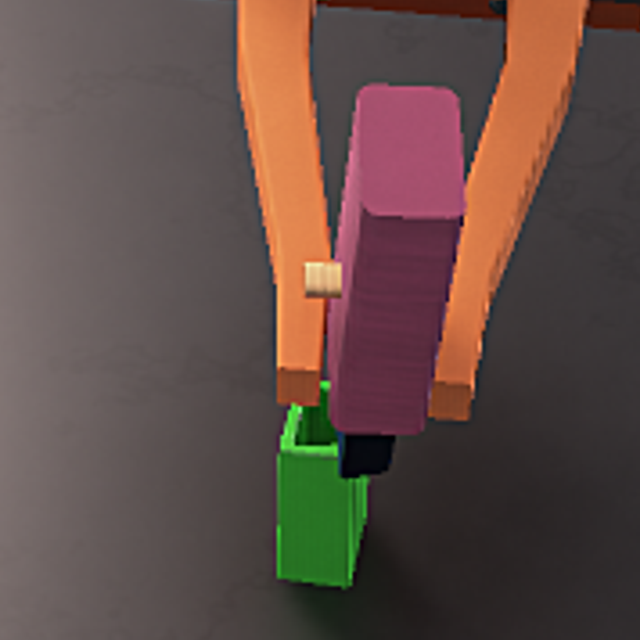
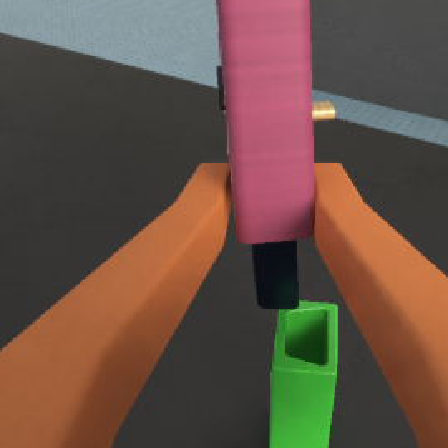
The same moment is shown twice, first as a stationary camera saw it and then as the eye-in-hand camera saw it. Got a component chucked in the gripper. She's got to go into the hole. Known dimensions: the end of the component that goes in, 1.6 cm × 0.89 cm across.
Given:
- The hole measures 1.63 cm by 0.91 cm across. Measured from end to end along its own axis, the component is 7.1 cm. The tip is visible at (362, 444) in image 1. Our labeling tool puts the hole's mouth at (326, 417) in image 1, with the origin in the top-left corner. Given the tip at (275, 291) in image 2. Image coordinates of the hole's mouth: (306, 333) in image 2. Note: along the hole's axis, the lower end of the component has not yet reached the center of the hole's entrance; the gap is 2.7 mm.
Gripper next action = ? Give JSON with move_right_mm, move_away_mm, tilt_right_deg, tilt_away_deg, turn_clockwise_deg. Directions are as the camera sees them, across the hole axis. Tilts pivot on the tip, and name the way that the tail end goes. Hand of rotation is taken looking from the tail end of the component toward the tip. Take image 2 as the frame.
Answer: {"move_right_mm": 7.4, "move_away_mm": -9.3, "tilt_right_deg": 5, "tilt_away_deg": -10, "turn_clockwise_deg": 12}
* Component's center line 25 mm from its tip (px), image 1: (378, 349)
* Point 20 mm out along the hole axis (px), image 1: (330, 326)
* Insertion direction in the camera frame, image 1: [0.01, 0.75, 0.66]
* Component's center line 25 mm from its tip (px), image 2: (269, 190)
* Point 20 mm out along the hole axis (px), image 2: (312, 261)
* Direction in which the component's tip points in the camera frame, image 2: [0.05, 0.92, 0.38]
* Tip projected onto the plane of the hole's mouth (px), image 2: (275, 300)
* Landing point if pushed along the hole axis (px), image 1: (362, 456)
